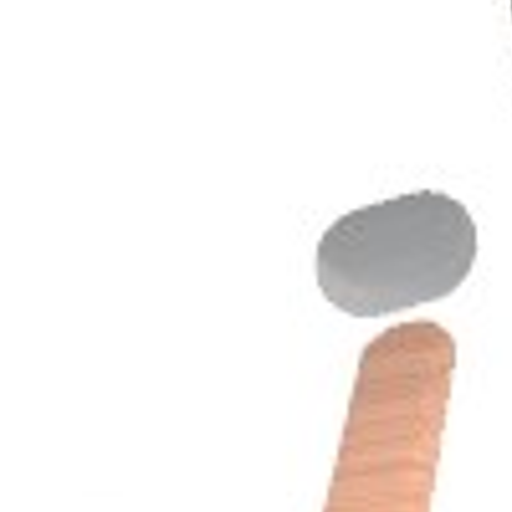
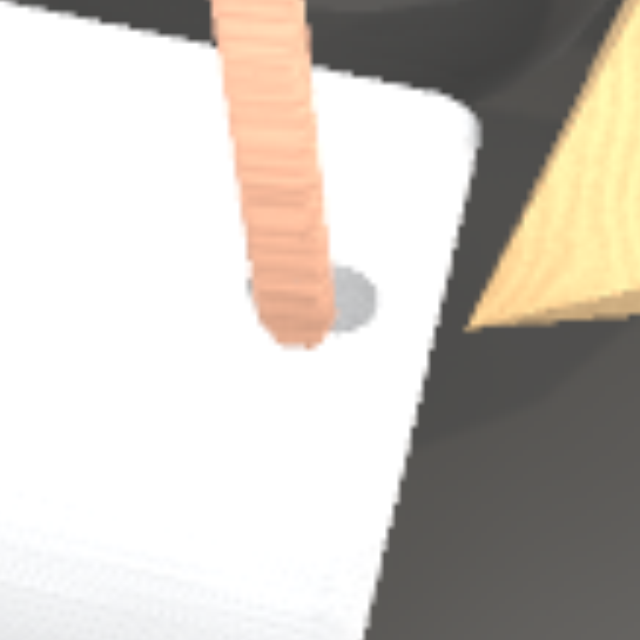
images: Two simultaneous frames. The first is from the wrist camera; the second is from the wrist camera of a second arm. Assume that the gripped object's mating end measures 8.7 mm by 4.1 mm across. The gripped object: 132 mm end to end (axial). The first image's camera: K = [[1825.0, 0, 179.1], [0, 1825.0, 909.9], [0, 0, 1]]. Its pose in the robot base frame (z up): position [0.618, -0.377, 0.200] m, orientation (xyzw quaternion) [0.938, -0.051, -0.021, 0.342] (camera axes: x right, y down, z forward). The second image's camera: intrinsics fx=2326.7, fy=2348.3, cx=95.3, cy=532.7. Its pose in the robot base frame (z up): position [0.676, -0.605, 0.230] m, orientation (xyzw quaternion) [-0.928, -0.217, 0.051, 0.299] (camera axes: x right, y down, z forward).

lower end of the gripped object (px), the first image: (412,334)
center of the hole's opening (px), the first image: (395,255)
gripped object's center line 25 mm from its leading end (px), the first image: (383,474)
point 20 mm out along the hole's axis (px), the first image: (416,346)
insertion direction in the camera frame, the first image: [0.01, -0.64, 0.76]
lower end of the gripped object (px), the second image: (299,338)
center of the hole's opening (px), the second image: (313,293)
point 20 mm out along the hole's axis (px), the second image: (334,163)
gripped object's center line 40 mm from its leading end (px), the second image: (263,53)
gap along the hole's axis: 1 mm
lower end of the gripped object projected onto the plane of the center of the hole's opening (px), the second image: (298,342)
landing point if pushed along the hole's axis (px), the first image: (412,331)

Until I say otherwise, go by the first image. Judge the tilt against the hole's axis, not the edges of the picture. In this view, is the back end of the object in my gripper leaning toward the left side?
Yes

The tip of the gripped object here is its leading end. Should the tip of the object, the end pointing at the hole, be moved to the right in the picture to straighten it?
No

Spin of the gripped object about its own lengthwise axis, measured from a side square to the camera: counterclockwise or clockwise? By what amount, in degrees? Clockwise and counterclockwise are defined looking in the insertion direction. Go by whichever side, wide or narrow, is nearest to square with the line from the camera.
counterclockwise, 23°

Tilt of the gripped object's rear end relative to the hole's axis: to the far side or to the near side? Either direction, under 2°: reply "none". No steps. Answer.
none

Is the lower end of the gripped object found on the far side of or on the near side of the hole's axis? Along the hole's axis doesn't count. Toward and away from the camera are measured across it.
far side

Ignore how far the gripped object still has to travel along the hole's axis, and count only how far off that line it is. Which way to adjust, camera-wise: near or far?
Near.

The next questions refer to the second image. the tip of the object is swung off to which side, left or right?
right

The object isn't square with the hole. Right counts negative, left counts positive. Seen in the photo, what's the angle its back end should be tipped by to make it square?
-11°
